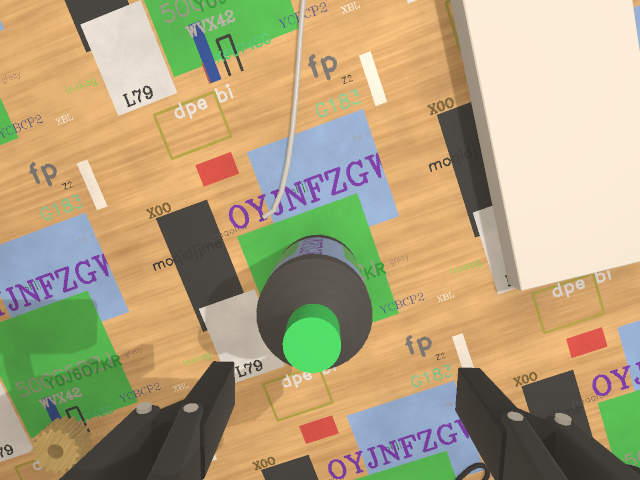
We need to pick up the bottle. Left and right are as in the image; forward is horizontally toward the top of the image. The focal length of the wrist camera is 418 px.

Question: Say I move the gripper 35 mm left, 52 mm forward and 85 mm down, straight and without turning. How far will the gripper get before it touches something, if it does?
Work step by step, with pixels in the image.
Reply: Path of the gripper's tip: [345, 386] to [282, 236]
Height above the table: 171 mm to 86 mm
Nothing is in the way.
Answer: All the way
